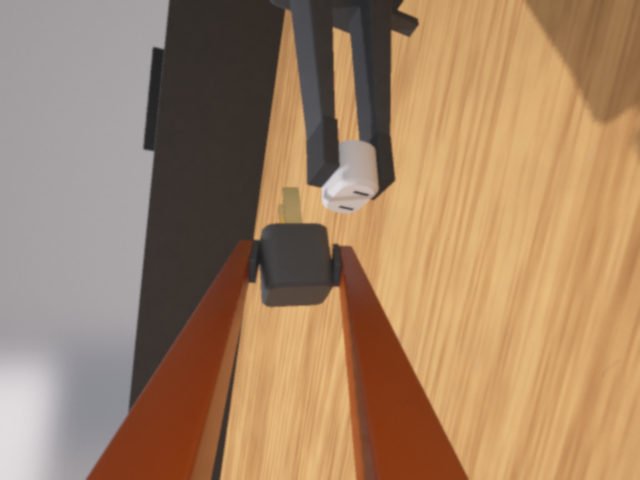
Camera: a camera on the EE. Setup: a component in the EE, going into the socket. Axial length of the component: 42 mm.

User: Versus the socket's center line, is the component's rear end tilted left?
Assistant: No

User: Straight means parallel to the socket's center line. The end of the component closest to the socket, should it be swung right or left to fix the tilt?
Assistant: It should be swung right.

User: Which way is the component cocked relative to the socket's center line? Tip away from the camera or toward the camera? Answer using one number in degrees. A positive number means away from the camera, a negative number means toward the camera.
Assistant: 0

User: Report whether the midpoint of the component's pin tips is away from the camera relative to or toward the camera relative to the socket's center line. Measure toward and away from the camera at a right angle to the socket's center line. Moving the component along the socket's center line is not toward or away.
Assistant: Toward

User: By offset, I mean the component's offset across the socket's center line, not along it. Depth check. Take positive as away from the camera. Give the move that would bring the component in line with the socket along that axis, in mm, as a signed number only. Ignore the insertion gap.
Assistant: +6.0

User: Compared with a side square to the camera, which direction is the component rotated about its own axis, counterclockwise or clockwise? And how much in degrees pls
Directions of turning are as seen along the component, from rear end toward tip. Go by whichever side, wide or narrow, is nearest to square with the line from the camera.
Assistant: Clockwise, 11°

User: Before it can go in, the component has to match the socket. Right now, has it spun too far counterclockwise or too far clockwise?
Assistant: counterclockwise

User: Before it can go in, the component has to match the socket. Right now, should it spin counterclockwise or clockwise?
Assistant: clockwise

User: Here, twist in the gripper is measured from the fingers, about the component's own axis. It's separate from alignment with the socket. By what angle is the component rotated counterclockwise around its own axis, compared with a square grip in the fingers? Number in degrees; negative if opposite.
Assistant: -7

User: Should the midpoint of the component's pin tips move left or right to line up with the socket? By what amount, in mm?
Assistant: Right, 26.3 mm
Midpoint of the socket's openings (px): (353, 201)
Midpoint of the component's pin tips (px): (288, 196)
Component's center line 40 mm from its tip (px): (296, 291)

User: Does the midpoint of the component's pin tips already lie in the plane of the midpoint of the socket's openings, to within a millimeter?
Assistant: Yes
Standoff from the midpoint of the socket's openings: 0.8 mm
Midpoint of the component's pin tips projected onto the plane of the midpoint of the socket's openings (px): (288, 194)
